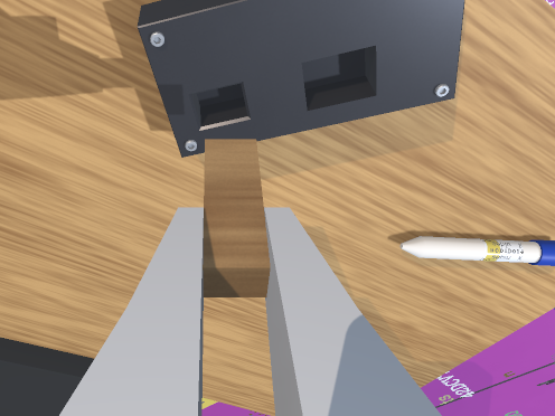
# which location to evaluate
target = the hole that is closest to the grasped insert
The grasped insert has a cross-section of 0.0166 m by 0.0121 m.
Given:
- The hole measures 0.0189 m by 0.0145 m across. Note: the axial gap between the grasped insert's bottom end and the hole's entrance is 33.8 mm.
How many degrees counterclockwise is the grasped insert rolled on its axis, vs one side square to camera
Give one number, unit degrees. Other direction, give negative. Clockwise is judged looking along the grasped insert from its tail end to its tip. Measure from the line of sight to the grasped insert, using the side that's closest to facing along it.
-4

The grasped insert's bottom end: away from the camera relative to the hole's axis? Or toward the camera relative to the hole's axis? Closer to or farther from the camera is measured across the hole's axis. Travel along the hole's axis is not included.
Toward

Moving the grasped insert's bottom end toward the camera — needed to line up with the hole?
No

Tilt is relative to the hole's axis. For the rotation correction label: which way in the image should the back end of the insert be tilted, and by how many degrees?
Right, 2°

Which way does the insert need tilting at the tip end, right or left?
Left

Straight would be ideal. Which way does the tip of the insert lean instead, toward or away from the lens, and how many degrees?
Toward the lens, 2°

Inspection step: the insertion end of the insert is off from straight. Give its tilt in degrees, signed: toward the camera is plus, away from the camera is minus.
2°

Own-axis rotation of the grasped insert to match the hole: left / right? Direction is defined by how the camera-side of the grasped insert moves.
Left

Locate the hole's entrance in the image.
[220, 107]

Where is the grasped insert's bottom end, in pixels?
[230, 154]

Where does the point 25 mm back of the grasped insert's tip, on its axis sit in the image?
[232, 205]

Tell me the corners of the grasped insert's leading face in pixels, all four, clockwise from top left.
[204, 139], [256, 139], [254, 168], [205, 168]

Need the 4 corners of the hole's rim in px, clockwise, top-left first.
[191, 96], [240, 84], [248, 117], [201, 128]

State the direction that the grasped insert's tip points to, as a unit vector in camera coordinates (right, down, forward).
[0.00, -0.70, 0.71]

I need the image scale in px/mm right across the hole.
2.6

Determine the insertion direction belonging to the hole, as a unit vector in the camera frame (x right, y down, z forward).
[-0.03, -0.68, 0.73]

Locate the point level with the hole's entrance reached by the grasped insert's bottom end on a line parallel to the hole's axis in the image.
[224, 102]
